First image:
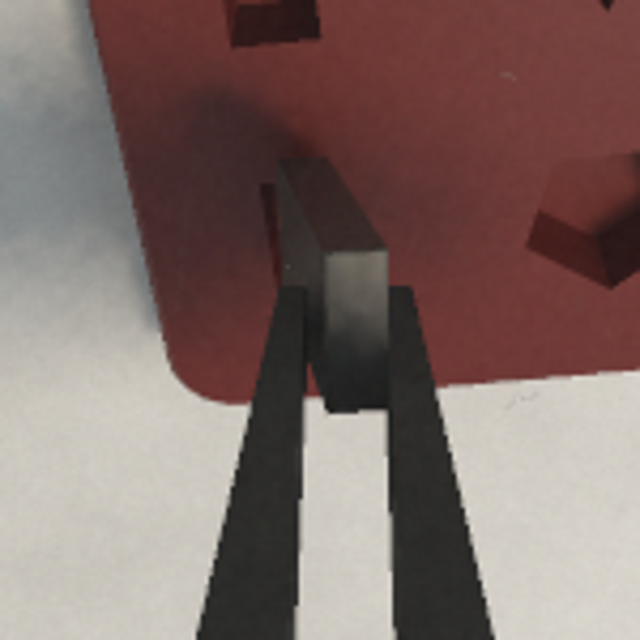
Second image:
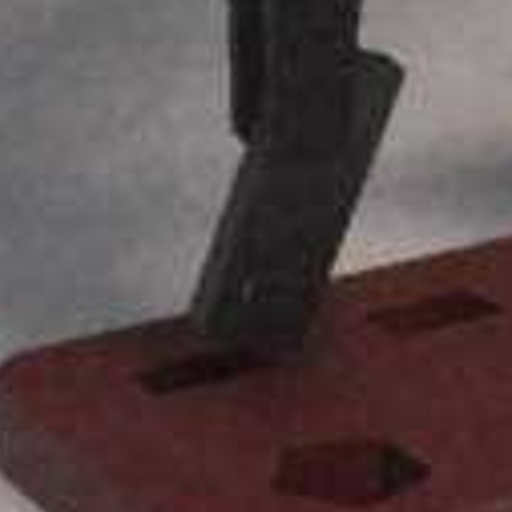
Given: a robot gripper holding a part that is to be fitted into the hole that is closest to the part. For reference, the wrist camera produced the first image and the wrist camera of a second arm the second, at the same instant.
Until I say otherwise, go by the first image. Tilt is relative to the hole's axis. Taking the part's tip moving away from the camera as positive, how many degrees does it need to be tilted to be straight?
-18.9°
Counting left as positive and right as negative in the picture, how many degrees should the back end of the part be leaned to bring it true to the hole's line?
7.2°
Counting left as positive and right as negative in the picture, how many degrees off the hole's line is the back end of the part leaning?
-7.2°
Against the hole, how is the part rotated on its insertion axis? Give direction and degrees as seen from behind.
Clockwise 6.3°
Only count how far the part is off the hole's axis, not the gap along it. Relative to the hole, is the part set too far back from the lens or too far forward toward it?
Too far forward toward the lens, 5.6 mm.
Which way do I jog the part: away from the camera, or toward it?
away
